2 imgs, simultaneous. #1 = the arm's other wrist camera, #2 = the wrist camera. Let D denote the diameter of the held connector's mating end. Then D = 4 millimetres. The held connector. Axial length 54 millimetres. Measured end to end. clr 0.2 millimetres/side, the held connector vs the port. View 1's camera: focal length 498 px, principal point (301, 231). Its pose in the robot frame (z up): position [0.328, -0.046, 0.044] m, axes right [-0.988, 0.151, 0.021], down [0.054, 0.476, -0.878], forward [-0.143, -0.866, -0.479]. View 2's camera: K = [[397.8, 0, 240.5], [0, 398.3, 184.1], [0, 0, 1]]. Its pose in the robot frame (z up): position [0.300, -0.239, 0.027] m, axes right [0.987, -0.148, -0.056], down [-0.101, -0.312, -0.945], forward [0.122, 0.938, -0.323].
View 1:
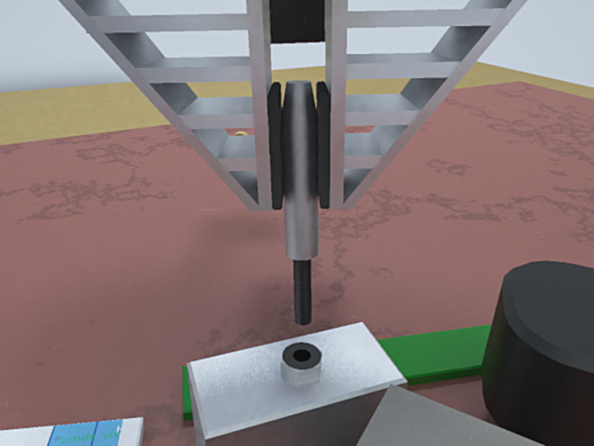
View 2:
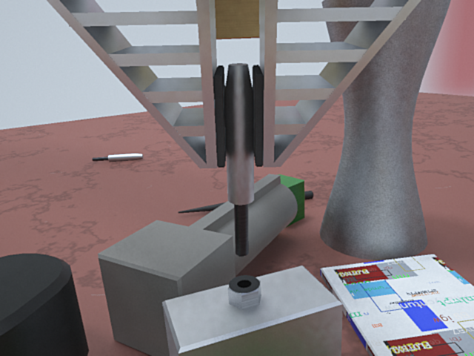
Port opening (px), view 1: (301, 355)
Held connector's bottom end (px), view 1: (303, 322)
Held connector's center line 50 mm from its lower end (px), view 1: (299, 102)
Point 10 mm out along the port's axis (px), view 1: (302, 322)
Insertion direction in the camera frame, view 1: [-0.02, 0.88, 0.48]
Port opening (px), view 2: (244, 283)
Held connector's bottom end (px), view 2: (242, 254)
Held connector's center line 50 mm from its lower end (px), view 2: (238, 80)
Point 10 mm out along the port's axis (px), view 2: (242, 254)
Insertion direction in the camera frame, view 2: [0.06, 0.94, 0.32]
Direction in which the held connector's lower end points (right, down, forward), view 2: [0.02, 0.92, 0.40]
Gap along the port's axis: 10.1 mm
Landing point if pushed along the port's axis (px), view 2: (243, 283)
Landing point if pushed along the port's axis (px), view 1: (302, 355)
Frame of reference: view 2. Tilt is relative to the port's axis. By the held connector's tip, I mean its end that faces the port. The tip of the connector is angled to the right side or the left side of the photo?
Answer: It is angled to the left side.
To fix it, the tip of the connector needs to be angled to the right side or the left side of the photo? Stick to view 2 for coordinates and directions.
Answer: It needs to be angled to the right side.
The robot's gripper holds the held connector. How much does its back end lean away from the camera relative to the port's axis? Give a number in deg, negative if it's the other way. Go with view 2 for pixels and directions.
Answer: -4.9
